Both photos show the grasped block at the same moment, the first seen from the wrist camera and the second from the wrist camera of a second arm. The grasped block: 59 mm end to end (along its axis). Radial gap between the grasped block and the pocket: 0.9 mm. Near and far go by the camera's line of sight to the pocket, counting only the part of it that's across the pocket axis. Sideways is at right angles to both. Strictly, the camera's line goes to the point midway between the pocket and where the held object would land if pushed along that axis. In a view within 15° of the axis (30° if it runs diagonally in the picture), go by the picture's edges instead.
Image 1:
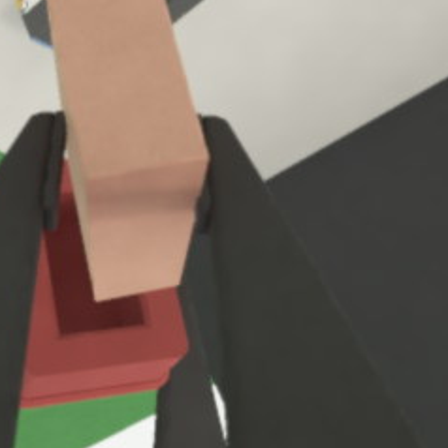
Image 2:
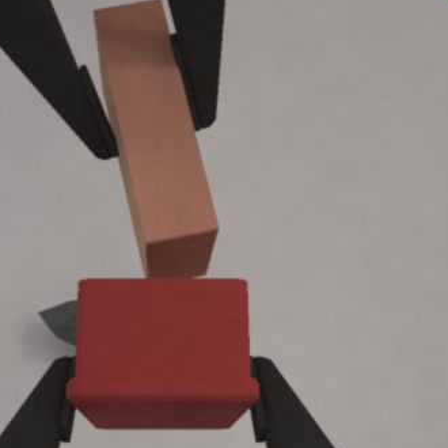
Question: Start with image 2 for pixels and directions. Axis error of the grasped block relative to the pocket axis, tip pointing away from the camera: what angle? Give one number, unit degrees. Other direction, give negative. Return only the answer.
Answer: 2

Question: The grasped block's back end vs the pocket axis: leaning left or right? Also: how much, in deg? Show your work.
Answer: Tip at (179, 261)
50 mm back along its center line: (136, 77)
If it were straight, that would be at (178, 76)
The difference has a component of 42.4 px left
At about 3.94 px/mm, that's 42.4 / 3.94 = 10.8 mm
Its back end leans asin(10.8 / 50) = 12° that way, so its tip points right
So: left, 12°

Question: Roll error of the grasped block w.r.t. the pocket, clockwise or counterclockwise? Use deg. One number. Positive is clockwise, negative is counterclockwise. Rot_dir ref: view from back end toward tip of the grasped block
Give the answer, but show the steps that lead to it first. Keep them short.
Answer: Across its tip, its midline runs from (146, 267) to (212, 254)
Matched to the pocket, that would run from (146, 268) to (212, 254)
So it's rolled about 1° counterclockwise
So: -1

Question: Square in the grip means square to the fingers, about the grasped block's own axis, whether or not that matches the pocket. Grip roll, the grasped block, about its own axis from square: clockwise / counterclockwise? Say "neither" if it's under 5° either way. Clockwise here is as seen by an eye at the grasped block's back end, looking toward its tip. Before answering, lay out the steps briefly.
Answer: Across its tip, its midline runs from (146, 267) to (212, 254)
Square in the fingers, that would run from (147, 270) to (212, 251)
So it's rolled about 13° counterclockwise
So: counterclockwise

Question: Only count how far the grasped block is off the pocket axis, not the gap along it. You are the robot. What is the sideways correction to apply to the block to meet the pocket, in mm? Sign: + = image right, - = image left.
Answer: -4.0 mm

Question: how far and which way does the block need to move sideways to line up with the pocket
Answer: 4.0 mm left

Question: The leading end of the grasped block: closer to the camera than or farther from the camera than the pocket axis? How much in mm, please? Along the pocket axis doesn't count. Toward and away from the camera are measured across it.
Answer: farther, 1.4 mm

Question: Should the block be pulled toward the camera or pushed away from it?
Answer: pulled

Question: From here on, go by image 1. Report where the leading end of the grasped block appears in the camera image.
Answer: (121, 222)

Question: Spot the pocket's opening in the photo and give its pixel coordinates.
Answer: (90, 256)

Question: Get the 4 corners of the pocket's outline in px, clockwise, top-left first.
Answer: (37, 192), (118, 185), (146, 323), (60, 334)

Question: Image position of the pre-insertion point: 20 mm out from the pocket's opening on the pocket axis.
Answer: (109, 217)

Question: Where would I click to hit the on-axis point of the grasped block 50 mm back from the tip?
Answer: (122, 101)

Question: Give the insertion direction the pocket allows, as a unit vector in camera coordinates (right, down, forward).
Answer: [-0.20, 0.47, 0.86]

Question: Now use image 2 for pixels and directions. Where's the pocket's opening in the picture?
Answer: (162, 314)

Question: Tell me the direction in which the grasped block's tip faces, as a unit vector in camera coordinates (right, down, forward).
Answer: [0.22, 0.96, -0.18]

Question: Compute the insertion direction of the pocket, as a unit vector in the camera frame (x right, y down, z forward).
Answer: [0.00, 0.98, -0.21]

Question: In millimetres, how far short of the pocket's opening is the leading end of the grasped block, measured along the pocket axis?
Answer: 13.5 mm

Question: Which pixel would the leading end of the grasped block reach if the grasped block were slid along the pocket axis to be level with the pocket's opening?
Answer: (180, 315)

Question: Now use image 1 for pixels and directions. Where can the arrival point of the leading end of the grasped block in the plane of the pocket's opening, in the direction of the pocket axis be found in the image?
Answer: (108, 248)

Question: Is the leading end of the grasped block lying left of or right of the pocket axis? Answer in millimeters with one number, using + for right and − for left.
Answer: 2.5

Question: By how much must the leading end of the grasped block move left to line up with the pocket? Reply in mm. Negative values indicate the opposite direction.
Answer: 2.5
